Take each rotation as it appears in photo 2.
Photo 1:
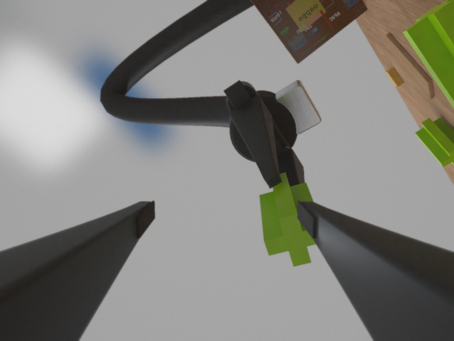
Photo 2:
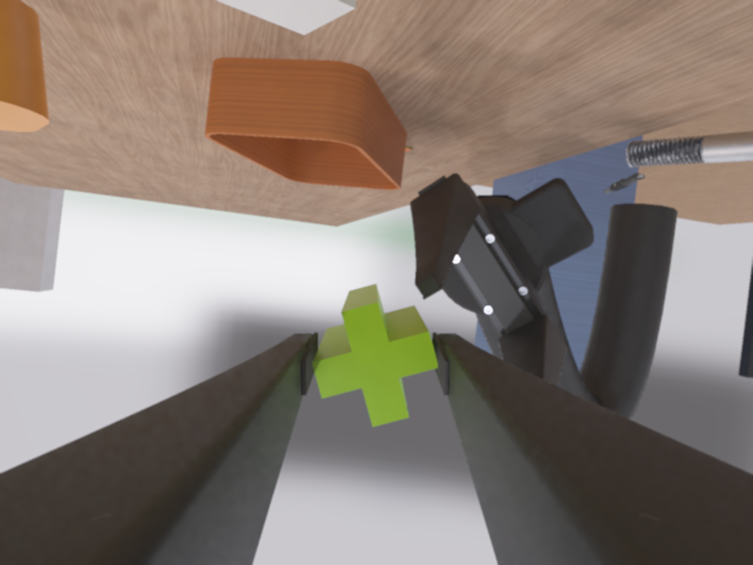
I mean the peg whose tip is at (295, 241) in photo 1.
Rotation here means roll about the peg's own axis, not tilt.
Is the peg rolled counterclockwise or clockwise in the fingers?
Counterclockwise
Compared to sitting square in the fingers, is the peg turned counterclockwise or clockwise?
Counterclockwise
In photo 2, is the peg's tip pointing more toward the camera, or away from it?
Away
